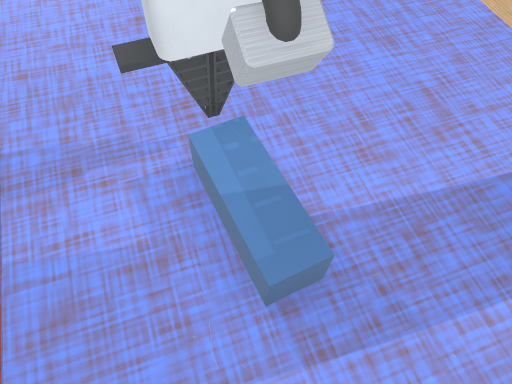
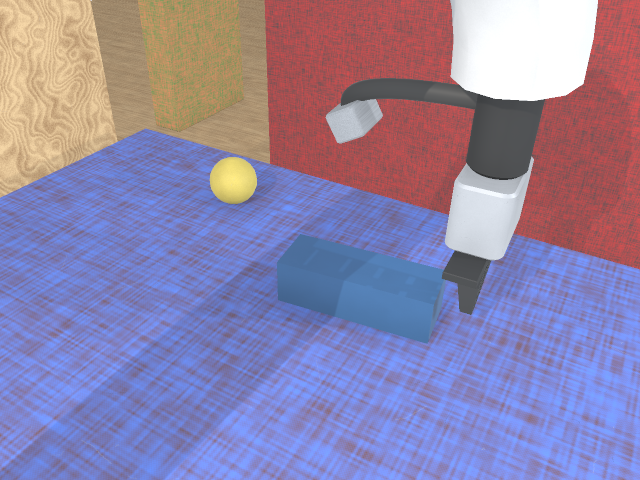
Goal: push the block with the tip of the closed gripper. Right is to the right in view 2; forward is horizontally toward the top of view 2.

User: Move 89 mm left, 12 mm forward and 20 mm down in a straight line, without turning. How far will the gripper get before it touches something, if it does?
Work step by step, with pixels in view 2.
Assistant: Path of the gripper's tip: (466, 309) to (353, 316)
Height above the table: 31 mm to 11 mm
After 19 mm, a finger hits the block at (434, 302).
Answer: About 19 mm
